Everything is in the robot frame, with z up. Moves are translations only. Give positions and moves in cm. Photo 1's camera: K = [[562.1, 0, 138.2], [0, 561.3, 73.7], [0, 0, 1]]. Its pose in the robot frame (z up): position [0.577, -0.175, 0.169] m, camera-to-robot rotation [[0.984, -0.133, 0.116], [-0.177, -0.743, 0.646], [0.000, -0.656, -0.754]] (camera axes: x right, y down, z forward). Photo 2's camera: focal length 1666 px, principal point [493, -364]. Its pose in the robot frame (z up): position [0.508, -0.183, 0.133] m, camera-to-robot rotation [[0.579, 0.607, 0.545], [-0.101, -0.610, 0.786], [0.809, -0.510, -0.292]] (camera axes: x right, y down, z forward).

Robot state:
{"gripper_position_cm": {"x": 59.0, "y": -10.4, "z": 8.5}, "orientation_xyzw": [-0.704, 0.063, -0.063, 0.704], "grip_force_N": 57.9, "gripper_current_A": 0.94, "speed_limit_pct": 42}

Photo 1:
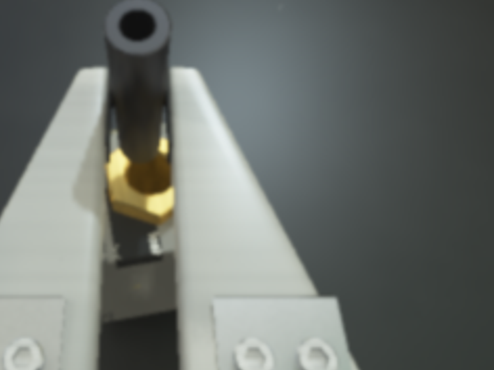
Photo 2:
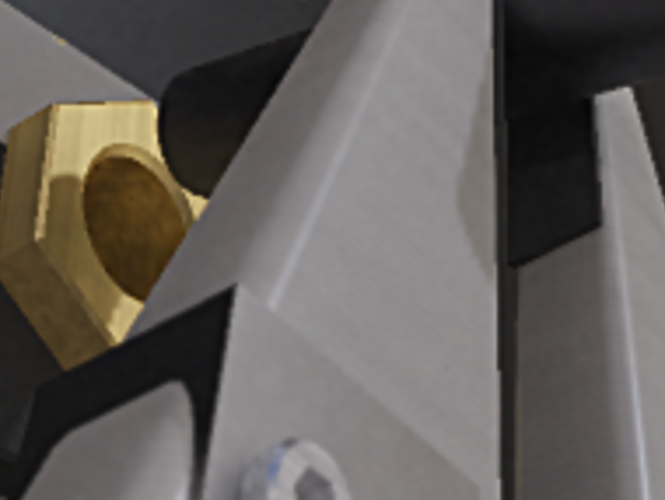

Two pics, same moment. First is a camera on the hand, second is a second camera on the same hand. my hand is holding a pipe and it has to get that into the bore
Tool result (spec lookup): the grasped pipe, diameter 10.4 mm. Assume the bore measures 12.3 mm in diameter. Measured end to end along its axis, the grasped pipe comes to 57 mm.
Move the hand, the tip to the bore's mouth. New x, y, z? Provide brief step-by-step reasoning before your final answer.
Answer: Now at {"x": 59.0, "y": -10.4, "z": 8.5}
Move by {"x": 0.2, "y": -0.3, "z": -0.8}
x: 59.0 + 0.2 = 59.2
y: -10.4 - 0.3 = -10.7
z: 8.5 - 0.8 = 7.7
Final answer: {"x": 59.2, "y": -10.7, "z": 7.7}
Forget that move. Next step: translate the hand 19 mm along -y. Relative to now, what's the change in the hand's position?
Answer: {"x": 0.0, "y": -1.9, "z": 0.0}
